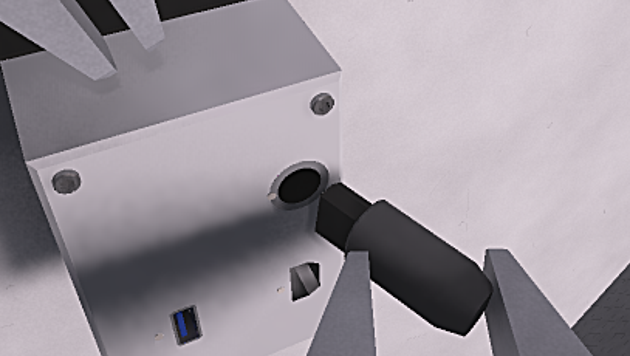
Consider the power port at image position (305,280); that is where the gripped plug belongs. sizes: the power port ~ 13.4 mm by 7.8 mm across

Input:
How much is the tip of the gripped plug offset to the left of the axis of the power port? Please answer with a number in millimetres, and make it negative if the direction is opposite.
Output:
-13.3
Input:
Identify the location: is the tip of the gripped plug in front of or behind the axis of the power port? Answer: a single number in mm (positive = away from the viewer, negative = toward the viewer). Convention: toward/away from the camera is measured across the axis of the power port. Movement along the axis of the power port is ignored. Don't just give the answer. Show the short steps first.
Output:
Tip at (327, 203), power port at (305, 280)
Gap along the axis ≈ 6.9 mm
Pushed straight in, it lands at (314, 183)
Its miss has a component of 78.4 px toward the viewer
Scale that way ≈ 2.57 px/mm
Offset = 78.4 / 2.57 = 30.5 mm
Final answer: -30.5
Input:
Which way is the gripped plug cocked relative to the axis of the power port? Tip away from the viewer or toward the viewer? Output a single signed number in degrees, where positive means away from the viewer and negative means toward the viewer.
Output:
-17
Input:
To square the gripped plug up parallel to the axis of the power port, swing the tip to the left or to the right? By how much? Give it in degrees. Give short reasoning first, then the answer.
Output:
Tip at (327, 203)
30 mm back along its center line: (440, 284)
If it were straight, that would be at (392, 306)
The difference has a component of 56.2 px to the right
At about 5.02 px/mm, that's 56.2 / 5.02 = 11.2 mm
Its rear end leans asin(11.2 / 30) = 22° that way, so its tip points to the left
Final answer: 22 deg right
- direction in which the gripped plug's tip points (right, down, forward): [-0.78, -0.52, 0.34]
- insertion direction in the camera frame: [-0.44, -0.61, 0.66]
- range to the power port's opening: 19.8 cm
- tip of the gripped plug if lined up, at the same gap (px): (316, 300)
